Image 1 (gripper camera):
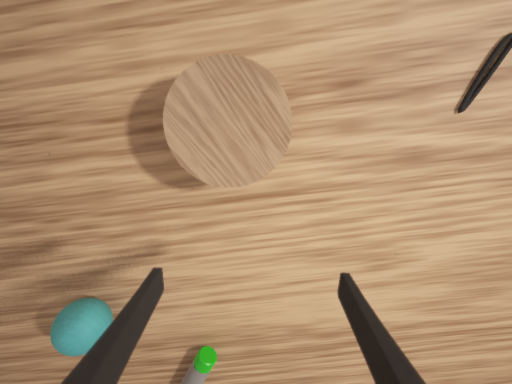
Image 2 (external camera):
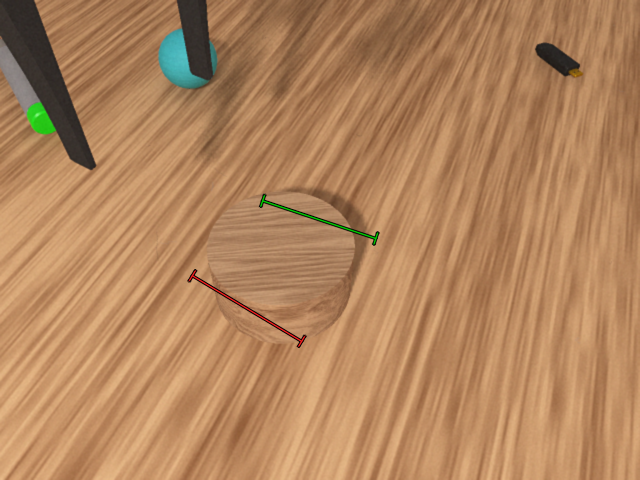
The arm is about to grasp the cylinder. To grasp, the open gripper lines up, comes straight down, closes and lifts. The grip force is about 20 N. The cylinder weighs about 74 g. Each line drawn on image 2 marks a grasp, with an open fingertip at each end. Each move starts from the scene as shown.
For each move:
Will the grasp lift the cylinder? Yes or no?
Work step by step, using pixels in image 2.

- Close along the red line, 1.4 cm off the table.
Open fingertips: (192, 275) and (301, 341)
Way in: clear.
The fingers overlap it by 1.9 cm from their tips.
They meet a corner or a slope.
That's too steep for friction to hold.
Answer: No

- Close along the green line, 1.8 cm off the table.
Open fingertips: (262, 200) and (375, 238)
Way in: clear.
The fingers overlap it by 1.5 cm from their tips.
They only catch its edge, so the first finger pushes it aside.
Answer: No
